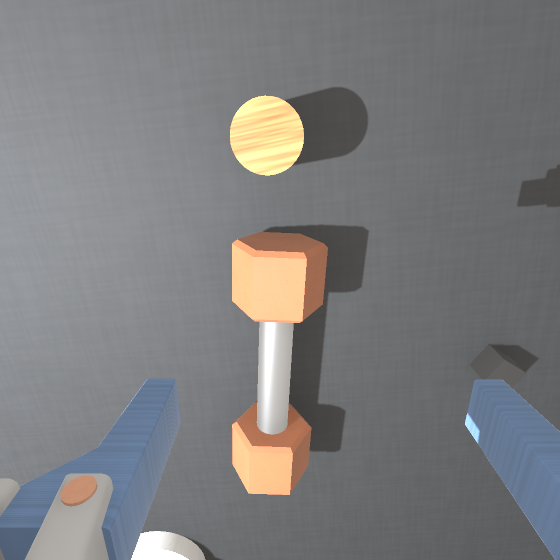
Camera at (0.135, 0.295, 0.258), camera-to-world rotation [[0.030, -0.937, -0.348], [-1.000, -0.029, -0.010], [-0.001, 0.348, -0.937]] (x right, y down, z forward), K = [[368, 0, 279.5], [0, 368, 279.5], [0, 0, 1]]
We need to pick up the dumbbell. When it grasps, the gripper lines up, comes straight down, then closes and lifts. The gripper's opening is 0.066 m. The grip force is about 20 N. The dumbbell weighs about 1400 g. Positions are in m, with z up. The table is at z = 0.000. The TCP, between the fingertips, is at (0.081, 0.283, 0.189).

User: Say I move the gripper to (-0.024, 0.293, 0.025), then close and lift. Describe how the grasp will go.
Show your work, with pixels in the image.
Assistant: Open fingertips: (231, 371) and (319, 372)
Their height above the table: 0.025 m
Way in: clear.
The fingers overlap it by 0.014 m from their tips.
Width at the pads: 0.024 m
Once gripped, the pads press on it head-on.
Weight: about 1400 g
Center of mass: (274, 368), 0.005 m horizontally from the middle of where it's gripped
The pads can hold that.
Answer: It's held firmly, and lifts cleanly.

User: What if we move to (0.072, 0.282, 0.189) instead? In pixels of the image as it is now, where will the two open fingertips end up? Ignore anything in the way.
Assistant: (185, 433) and (466, 434)

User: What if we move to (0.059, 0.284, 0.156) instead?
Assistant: (206, 389) and (406, 389)
